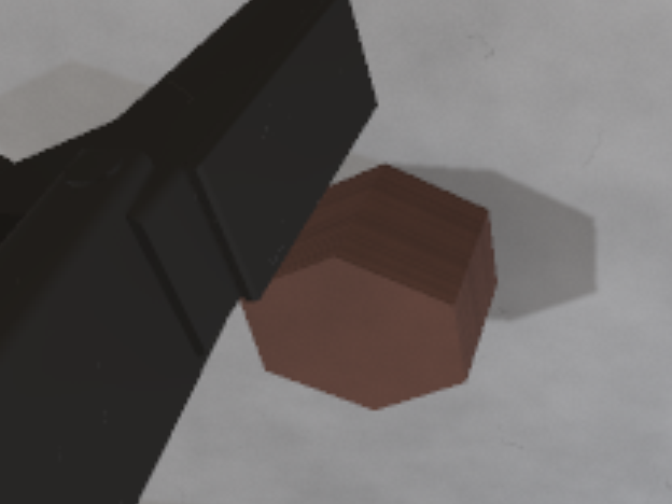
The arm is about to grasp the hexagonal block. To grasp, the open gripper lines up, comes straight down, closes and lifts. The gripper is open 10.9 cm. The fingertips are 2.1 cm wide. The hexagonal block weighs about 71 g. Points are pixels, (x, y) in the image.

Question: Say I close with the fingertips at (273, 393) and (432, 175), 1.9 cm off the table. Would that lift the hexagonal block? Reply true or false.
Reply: true
